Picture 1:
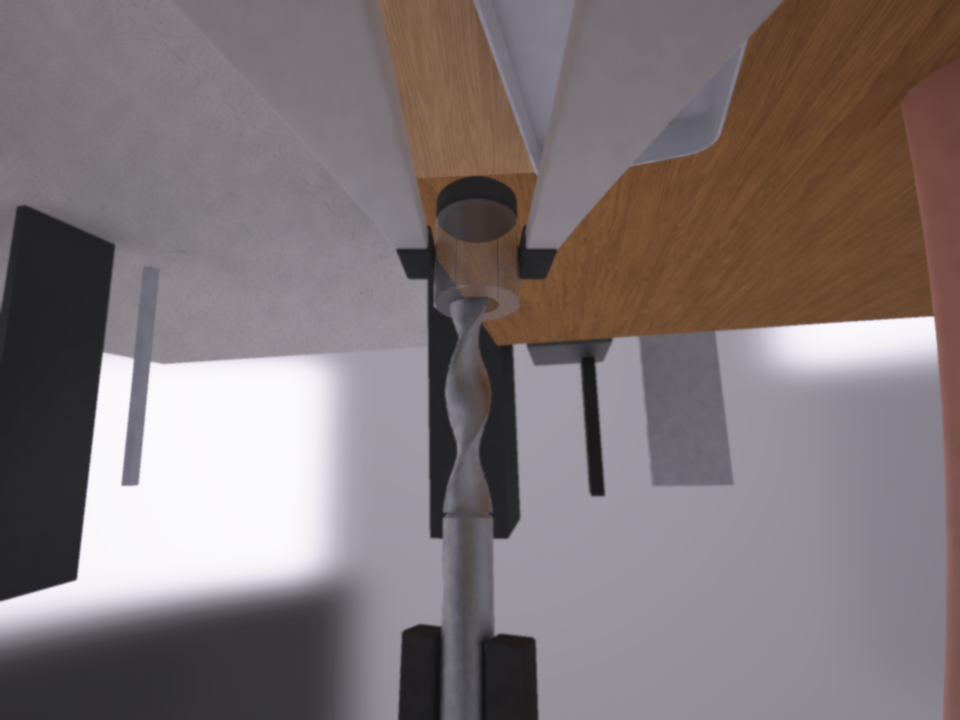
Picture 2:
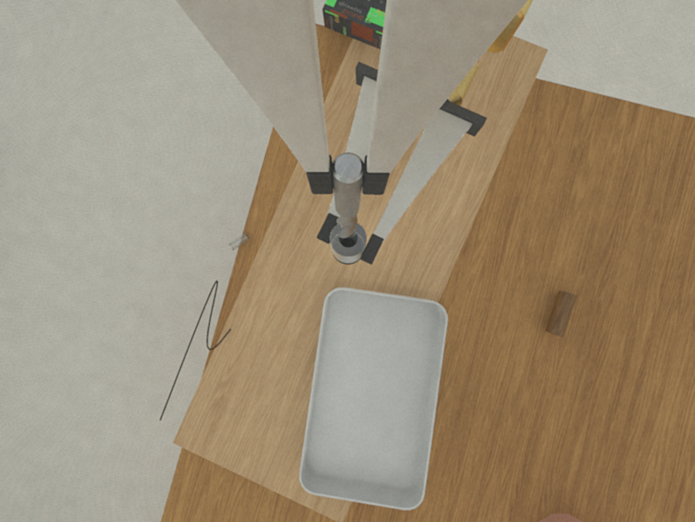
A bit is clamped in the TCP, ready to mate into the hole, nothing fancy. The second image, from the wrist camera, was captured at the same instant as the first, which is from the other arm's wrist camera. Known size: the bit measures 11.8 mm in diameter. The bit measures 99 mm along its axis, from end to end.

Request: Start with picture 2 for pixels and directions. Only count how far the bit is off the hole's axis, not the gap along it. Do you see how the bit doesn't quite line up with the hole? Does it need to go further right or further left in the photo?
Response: It needs to go further right.

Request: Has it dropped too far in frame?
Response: No

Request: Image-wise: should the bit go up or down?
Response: Down

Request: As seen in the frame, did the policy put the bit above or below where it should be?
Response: Above
